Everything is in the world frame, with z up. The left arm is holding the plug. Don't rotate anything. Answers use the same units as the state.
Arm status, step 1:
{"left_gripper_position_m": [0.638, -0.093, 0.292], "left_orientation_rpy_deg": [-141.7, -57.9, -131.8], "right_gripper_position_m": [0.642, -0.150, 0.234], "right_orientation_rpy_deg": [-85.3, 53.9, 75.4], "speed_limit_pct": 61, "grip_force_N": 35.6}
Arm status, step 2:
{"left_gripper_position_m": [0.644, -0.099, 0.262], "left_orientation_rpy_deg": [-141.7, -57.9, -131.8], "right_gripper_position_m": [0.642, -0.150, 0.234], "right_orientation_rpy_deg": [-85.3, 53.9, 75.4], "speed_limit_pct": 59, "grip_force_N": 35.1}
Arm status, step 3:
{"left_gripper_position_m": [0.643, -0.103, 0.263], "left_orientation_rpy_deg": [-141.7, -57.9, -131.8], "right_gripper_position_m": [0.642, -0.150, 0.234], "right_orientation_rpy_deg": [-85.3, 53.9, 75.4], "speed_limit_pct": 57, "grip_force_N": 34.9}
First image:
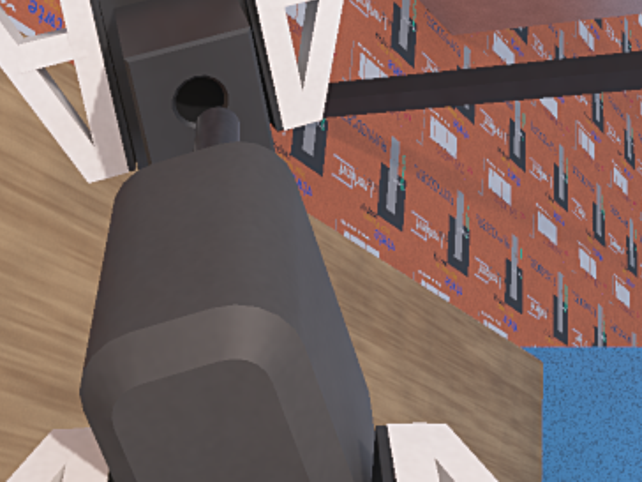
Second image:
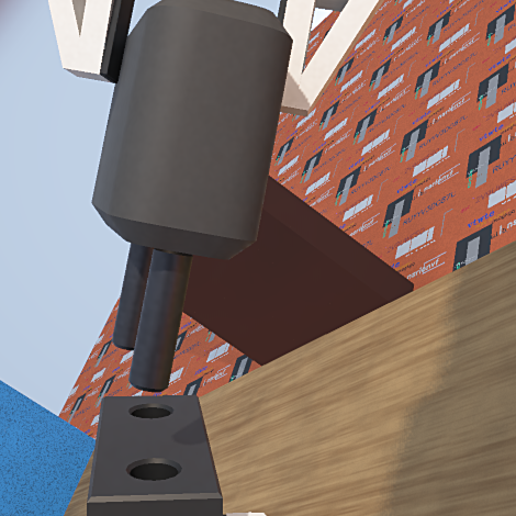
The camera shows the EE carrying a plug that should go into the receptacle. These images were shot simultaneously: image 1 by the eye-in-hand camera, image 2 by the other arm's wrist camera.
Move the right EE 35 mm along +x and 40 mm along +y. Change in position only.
[0.035, 0.040, 0.000]
